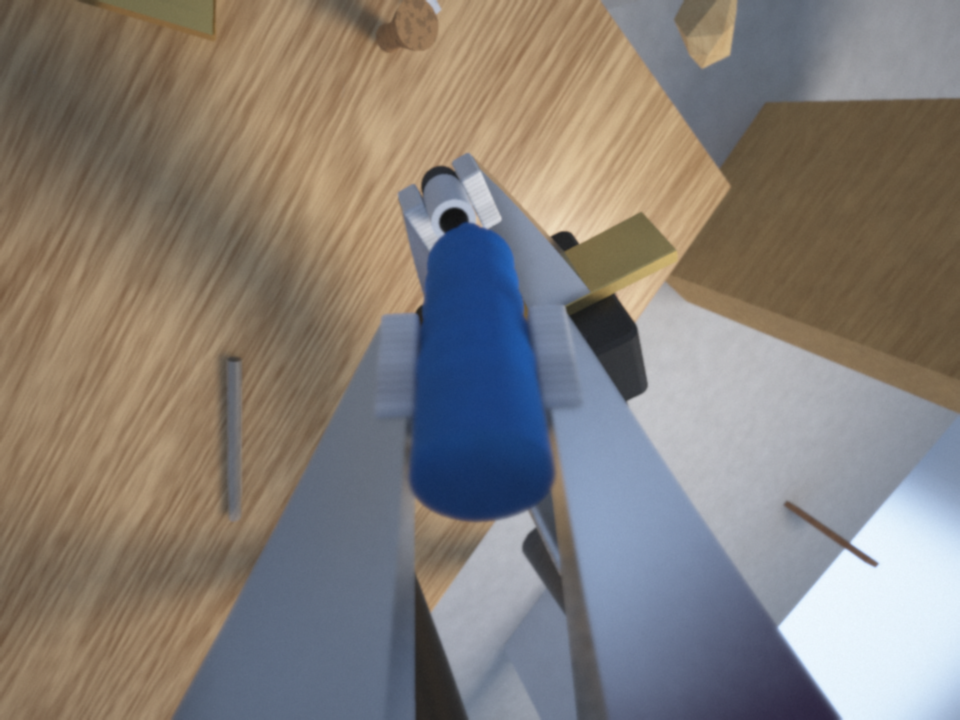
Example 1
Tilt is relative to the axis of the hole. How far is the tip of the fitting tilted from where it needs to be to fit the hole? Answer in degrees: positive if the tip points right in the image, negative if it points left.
+8°

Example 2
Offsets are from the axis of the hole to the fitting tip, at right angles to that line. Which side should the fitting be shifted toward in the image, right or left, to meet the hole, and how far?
Left, 2 mm

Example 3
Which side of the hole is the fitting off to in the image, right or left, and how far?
Right, 2 mm

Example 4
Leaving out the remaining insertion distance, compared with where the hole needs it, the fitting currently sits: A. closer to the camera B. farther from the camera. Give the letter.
A

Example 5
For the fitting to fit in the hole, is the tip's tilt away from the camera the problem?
Yes

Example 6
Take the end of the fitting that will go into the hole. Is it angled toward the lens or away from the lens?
Away from the lens
